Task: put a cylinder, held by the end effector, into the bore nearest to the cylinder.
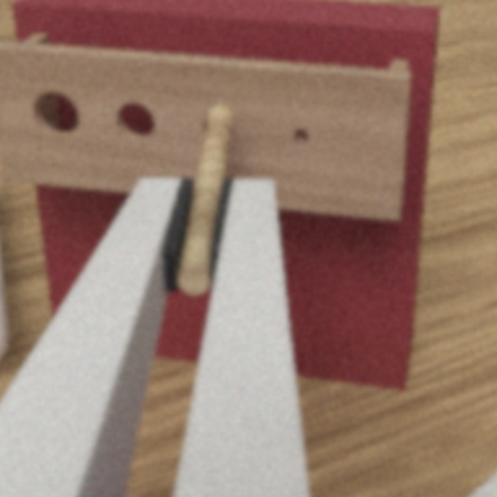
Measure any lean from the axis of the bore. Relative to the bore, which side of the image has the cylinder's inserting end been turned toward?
Left

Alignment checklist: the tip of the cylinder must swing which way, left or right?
right

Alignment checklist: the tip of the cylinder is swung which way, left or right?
left

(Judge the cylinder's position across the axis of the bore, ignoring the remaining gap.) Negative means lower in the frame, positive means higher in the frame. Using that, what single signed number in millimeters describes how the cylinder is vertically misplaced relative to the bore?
+4.1 mm

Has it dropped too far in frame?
No

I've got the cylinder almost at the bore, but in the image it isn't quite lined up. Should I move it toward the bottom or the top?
bottom

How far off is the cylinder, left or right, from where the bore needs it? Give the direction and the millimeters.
1.7 mm right
